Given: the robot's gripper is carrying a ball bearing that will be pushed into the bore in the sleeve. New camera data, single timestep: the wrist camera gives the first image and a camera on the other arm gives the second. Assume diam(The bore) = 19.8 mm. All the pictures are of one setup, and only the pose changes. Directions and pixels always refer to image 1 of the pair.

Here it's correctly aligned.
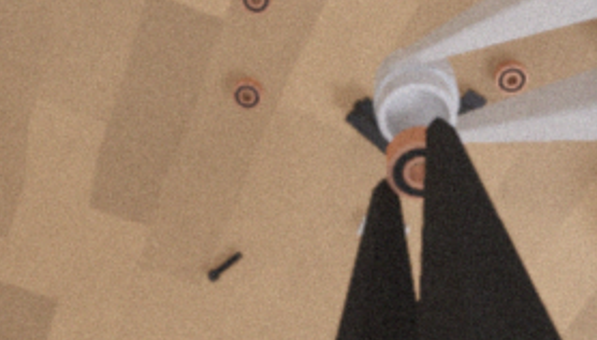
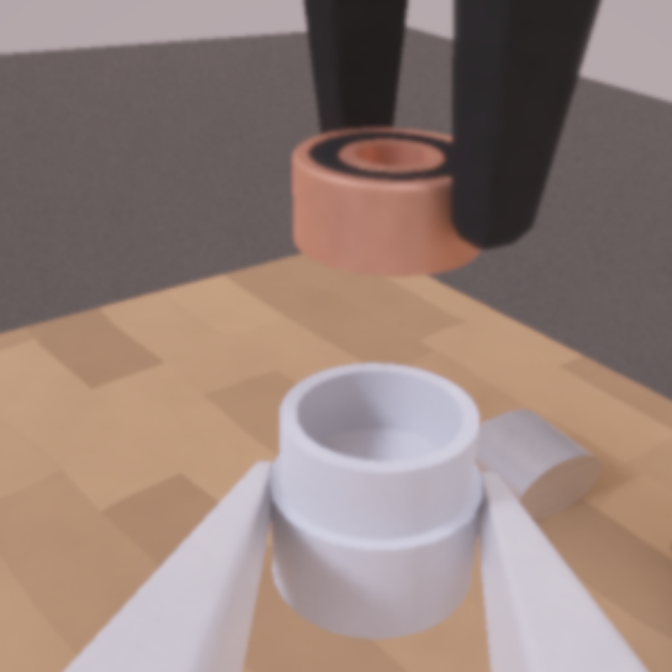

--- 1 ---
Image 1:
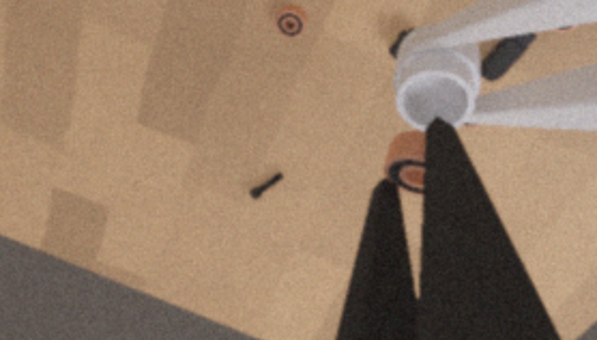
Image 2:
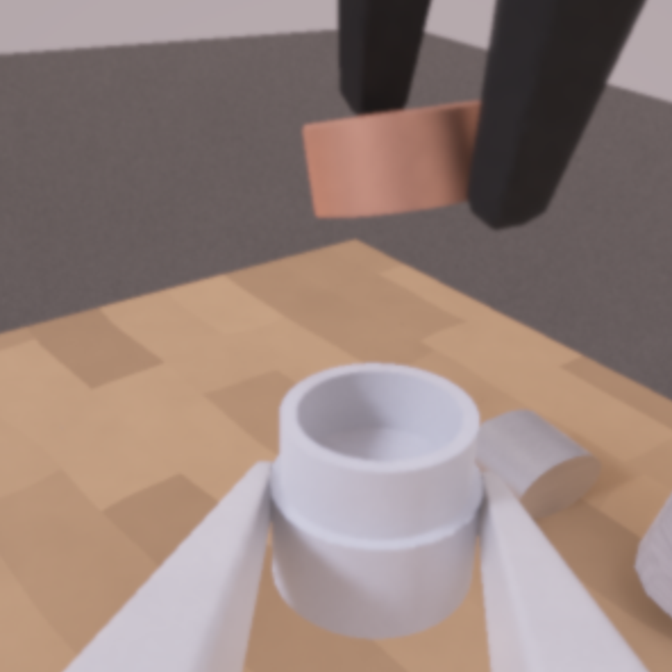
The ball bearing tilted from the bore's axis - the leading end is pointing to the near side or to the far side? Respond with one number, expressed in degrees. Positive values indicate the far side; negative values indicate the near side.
-15
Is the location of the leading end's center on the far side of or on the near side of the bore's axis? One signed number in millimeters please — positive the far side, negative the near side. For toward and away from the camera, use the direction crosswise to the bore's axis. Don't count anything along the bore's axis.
-1.4

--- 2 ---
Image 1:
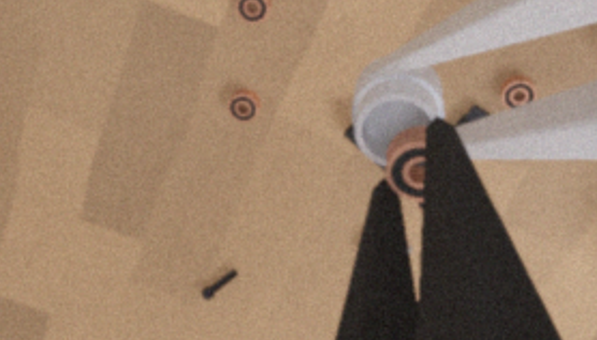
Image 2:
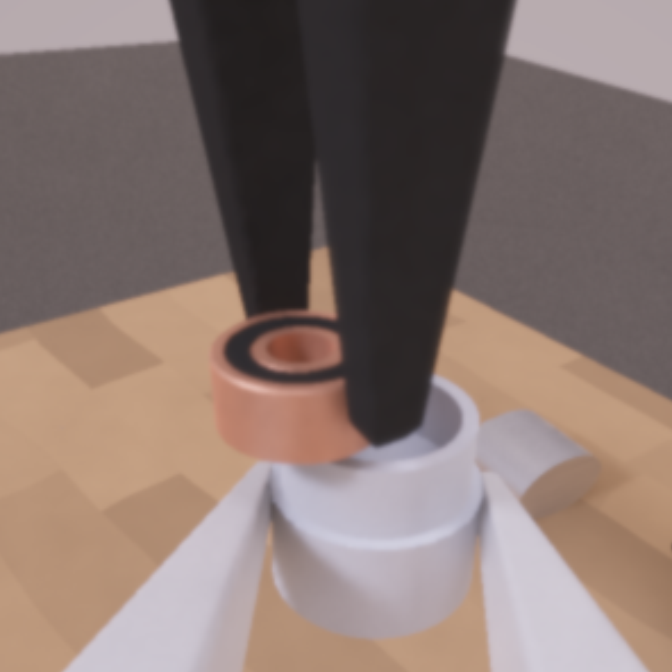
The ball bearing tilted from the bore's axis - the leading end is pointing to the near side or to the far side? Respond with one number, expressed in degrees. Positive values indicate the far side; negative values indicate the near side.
-1
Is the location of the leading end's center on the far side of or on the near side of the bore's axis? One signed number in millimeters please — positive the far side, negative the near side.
+6.9
